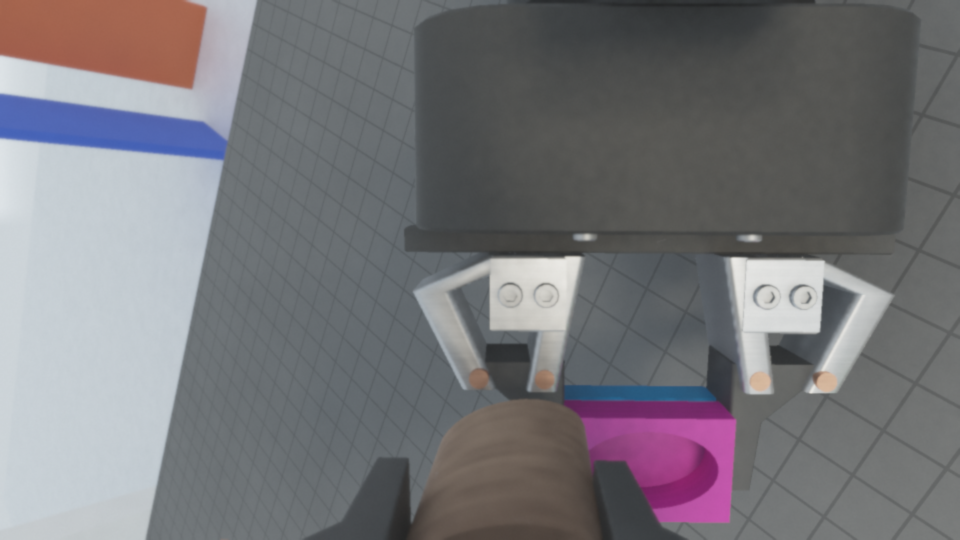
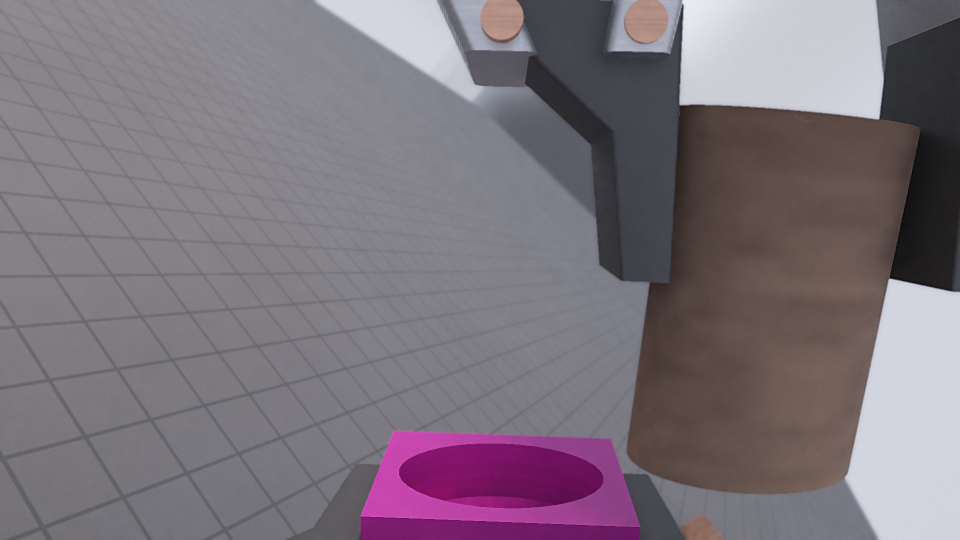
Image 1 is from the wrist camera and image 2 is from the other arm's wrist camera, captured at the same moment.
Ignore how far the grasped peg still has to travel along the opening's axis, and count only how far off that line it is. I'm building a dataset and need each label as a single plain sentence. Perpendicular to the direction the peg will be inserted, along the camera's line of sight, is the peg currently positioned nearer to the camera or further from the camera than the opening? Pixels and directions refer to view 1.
It is positioned nearer to the camera.
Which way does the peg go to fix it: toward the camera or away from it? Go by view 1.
Away from the camera, 19.9 mm.
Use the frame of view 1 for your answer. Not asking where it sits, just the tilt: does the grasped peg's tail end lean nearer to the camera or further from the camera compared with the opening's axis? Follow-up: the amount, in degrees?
0 degrees
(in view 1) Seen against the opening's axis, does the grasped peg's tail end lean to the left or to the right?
left
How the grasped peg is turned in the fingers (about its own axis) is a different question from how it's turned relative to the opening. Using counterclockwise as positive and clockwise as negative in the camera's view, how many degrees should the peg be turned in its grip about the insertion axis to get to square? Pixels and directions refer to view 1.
-16°
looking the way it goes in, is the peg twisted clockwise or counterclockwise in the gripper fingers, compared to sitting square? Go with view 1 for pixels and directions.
counterclockwise
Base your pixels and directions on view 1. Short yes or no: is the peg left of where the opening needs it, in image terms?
Yes
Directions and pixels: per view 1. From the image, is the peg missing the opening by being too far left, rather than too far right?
Yes
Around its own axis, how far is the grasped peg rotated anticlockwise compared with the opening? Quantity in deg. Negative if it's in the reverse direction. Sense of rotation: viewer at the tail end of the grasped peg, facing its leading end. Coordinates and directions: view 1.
16
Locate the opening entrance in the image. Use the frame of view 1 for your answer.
(648, 470)
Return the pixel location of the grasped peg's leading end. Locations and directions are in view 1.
(511, 443)
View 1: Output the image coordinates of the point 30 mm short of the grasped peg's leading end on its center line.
(502, 526)
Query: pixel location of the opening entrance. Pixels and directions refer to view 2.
(500, 472)
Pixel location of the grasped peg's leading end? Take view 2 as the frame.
(738, 455)
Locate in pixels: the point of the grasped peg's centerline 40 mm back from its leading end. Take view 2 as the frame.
(790, 157)
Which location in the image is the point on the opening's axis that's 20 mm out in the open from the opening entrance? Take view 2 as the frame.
(504, 352)
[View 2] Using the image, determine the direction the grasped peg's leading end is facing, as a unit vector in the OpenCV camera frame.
[-0.09, 0.98, 0.18]
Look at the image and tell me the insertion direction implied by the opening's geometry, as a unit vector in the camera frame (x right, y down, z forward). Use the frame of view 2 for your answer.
[-0.02, 0.98, 0.20]
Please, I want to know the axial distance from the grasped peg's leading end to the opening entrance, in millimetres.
10.4 mm
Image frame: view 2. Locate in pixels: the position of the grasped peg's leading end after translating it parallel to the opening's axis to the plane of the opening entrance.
(730, 524)
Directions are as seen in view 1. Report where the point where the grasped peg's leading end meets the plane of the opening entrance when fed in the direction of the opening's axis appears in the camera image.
(510, 423)
